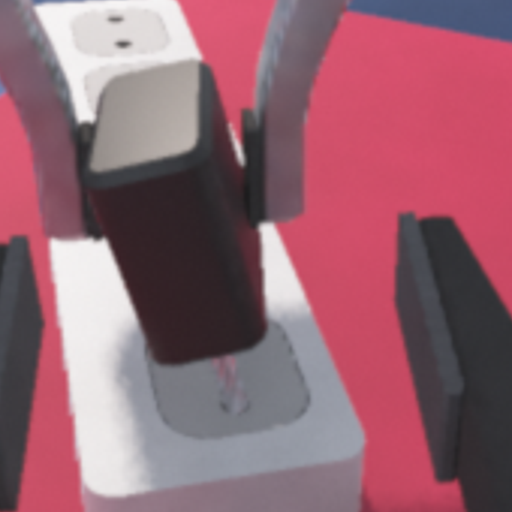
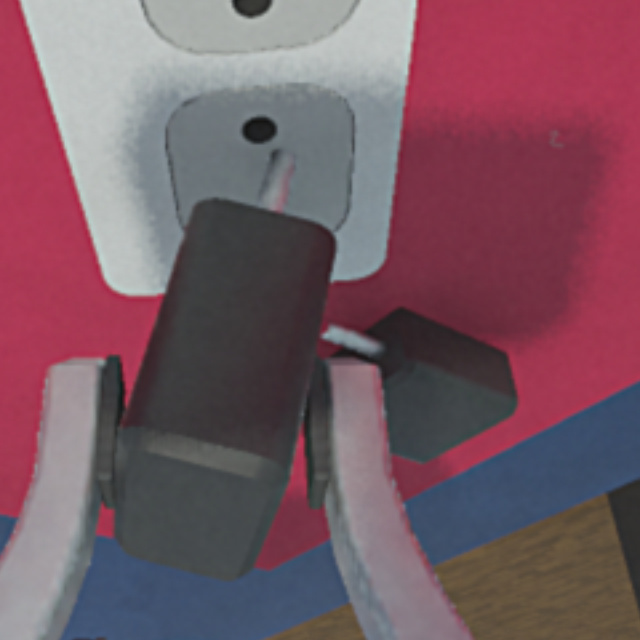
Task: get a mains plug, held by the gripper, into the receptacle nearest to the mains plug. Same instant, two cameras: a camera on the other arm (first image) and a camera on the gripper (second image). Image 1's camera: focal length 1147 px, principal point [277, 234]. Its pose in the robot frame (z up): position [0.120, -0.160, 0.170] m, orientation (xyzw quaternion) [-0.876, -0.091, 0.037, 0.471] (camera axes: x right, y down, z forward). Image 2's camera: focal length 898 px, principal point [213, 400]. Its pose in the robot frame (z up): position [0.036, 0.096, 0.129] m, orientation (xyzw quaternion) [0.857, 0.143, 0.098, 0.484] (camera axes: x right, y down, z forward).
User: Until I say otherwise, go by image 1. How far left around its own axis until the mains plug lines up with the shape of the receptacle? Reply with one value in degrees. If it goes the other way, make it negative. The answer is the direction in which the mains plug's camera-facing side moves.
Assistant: -11

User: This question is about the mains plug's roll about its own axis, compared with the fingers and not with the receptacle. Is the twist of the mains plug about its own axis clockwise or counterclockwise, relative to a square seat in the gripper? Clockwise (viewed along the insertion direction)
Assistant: clockwise

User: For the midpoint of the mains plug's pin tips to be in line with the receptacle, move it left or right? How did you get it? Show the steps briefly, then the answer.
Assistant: Tip at [237, 372], receptacle at [225, 371]
Gap along the axis ≈ 2.2 mm
Pushed straight in, it lands at [237, 381]
Its miss has a component of 11.8 px right
Scale that way ≈ 5.28 px/mm
Offset = 11.8 / 5.28 = 2.2 mm
Answer: left

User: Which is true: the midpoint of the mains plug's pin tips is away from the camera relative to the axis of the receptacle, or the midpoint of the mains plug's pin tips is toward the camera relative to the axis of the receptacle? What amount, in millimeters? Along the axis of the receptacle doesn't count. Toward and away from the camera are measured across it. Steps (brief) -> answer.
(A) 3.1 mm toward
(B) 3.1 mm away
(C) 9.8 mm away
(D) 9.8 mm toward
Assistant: Image 1: tip at [237, 372], receptacle at [225, 371]
Image 2: tip at [273, 201], receptacle at [261, 176]
Let g be the gap along the axis, d the offset away from image 1's camera, and s the offset to the right in image 1
s ≈ 2.2 mm
In image 1 it looks -0.4 mm out along the axis: 0.76 g + 0.65 d = -0.4
In image 2 it looks 4.0 mm out along the axis: 0.71 g - 0.68 d + 0.15 s = 4.0
Solving: g = 2.2 mm, d = -3.1 mm
Answer: A

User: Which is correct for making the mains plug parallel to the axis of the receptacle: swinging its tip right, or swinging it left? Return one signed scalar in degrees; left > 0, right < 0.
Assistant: +15

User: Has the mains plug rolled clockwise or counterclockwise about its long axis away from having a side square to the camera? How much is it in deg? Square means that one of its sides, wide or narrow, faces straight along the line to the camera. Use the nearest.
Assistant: 11° clockwise

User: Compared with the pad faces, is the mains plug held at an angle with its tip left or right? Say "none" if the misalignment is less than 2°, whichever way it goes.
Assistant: right

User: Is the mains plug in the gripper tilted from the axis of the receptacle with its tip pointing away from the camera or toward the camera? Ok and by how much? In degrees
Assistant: 0°
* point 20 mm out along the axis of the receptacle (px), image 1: [224, 286]
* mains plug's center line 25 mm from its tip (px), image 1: [201, 267]
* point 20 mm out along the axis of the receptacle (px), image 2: [269, 277]
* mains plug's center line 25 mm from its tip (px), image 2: [240, 324]
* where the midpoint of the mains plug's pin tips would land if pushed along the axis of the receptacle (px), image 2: [272, 191]

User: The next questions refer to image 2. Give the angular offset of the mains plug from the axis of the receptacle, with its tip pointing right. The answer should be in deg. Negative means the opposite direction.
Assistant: +14

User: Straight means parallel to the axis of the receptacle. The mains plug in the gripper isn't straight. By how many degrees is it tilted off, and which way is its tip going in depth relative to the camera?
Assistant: 3°, tip away from the camera

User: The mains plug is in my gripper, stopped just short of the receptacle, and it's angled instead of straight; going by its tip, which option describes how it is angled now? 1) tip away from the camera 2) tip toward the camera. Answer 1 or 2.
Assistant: 1
